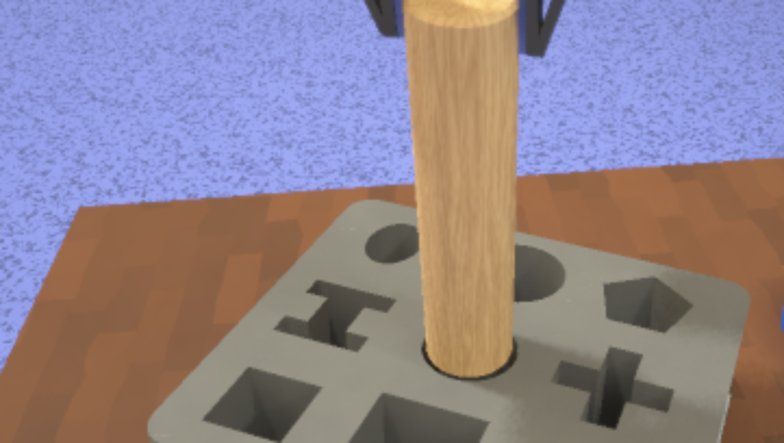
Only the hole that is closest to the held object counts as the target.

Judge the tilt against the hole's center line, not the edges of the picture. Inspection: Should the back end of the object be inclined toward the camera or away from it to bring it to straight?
The back end should be inclined 8° away from the camera.

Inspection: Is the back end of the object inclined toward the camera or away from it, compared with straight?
The back end is inclined 8° toward the camera.

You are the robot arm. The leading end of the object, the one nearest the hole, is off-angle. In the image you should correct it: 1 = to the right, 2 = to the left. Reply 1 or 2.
2
